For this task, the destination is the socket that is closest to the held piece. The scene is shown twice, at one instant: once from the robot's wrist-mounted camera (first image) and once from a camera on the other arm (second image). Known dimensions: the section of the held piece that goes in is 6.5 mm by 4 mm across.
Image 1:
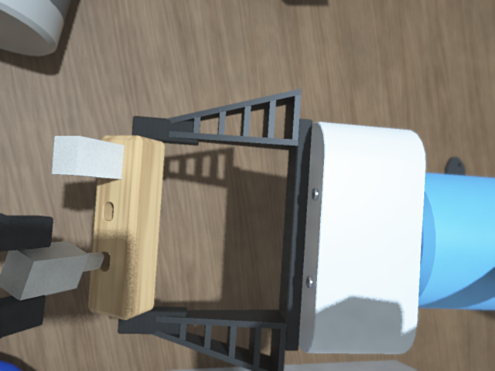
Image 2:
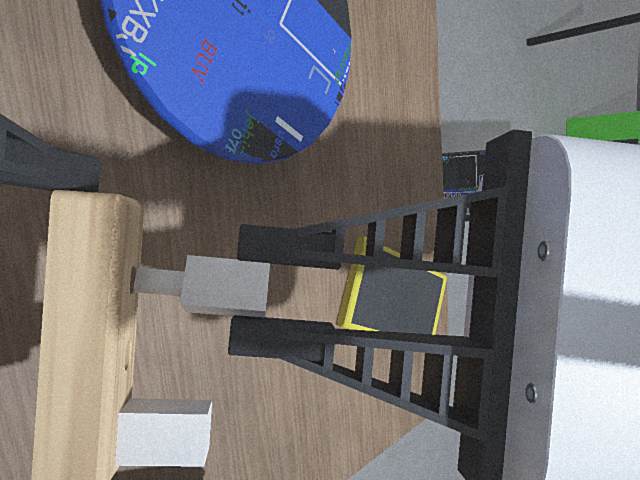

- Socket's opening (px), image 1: [104, 261]
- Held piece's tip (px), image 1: [98, 260]
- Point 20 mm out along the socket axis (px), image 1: [59, 270]
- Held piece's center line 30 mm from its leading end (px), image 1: [27, 271]
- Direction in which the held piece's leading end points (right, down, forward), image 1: [0.36, 0.08, 0.93]
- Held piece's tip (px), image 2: [136, 280]
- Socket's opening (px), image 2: [133, 280]
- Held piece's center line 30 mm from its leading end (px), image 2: [252, 289]
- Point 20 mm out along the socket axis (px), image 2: [212, 284]
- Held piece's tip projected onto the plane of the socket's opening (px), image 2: [135, 280]
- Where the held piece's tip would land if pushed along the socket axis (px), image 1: [99, 260]

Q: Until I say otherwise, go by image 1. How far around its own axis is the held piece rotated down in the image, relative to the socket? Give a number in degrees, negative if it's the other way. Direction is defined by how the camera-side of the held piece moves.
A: 18.5

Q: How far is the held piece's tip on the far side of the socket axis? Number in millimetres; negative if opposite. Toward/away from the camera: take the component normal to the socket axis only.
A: 2.4

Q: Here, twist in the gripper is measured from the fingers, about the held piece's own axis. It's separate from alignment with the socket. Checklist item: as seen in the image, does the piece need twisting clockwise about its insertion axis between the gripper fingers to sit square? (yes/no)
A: No

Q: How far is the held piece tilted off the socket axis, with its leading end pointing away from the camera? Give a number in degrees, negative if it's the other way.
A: 1.9

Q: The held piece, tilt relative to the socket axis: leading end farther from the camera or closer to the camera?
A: Farther

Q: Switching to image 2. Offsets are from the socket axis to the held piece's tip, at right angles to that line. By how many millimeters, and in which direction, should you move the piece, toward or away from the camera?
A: 2.6 mm toward the camera
